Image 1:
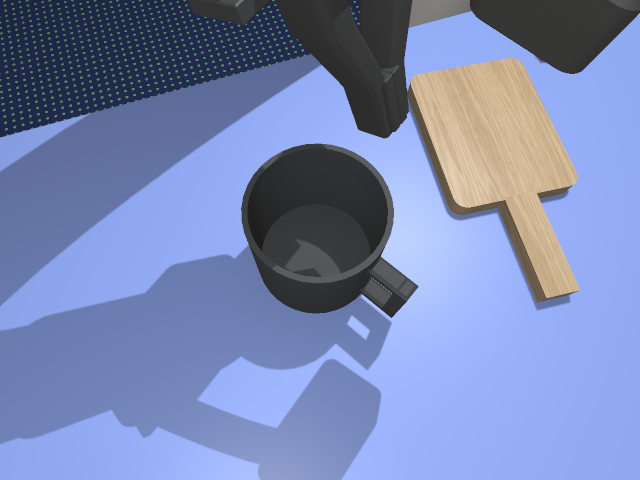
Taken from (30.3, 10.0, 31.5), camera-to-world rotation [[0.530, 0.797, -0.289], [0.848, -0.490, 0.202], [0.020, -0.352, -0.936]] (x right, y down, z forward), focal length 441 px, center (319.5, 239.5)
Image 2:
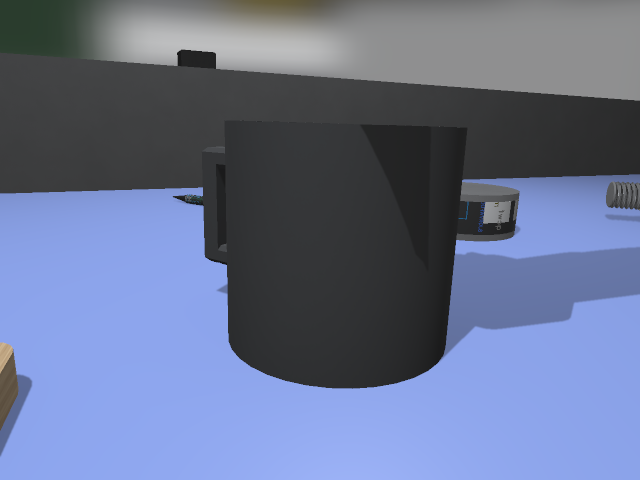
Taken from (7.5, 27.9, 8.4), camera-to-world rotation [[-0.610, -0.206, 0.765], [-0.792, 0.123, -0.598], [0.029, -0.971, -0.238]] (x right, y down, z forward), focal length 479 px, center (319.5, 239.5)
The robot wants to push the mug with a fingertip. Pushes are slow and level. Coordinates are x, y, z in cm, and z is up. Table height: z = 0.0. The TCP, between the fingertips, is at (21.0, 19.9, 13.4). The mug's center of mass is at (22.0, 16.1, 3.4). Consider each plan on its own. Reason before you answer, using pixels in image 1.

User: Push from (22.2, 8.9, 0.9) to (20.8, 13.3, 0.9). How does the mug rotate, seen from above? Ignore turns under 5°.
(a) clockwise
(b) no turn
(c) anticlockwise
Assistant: Center of mass: (323, 244)
Path: (236, 310) to (280, 261)
Looking along the push, its line passes 2.1 cm left of the center of mass.
Pushing on the left turns it clockwise.
Answer: a

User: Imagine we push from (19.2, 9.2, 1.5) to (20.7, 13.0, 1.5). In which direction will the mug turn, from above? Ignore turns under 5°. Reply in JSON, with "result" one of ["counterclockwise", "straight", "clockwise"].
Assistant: Center of mass: (323, 244)
Path: (218, 269) to (275, 261)
The line of the push goes through the center of mass.
That leaves almost no lever to turn it.
Answer: {"result": "straight"}

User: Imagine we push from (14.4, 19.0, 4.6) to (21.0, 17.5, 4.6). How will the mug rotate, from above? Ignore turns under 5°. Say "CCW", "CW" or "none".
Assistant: Center of mass: (323, 244)
Path: (301, 133) to (334, 216)
Looking along the push, its line passes 1.2 cm left of the center of mass.
Pushing on the left turns it clockwise.
Answer: CW
